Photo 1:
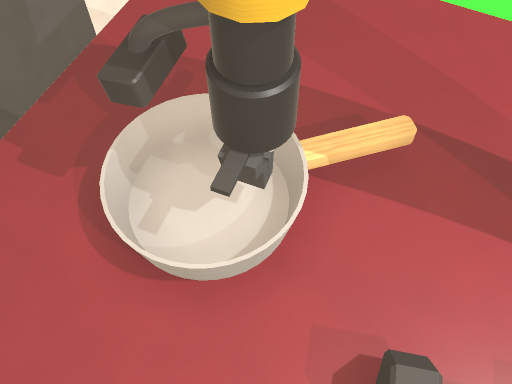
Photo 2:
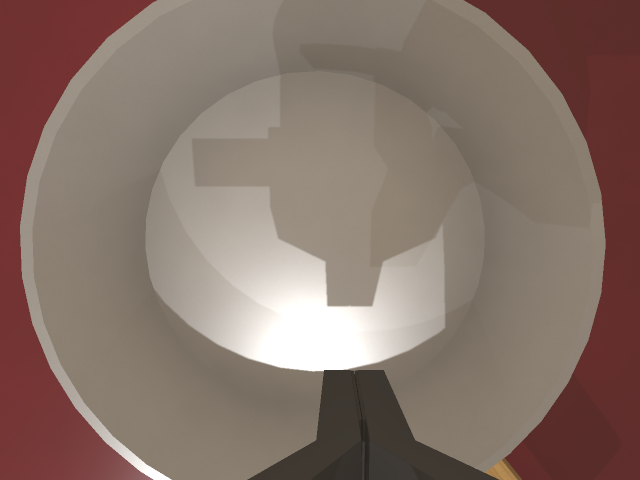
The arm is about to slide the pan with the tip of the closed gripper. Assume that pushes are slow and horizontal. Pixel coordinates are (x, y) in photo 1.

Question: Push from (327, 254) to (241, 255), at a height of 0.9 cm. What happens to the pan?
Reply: It slides, and turns clockwise by about 15° (seen from above).
